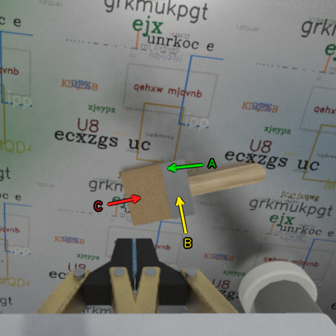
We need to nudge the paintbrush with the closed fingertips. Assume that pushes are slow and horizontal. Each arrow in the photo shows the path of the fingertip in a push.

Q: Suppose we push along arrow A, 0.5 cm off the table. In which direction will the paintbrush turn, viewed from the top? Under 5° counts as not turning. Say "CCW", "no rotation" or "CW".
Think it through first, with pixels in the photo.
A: The push goes from (202, 164) to (169, 168).
In the photo, it goes mostly left.
The center of mass is at (178, 189).
The push's line passes above the center of mass.
Pushing left, above the center of mass, turns it counterclockwise.
Answer: CCW
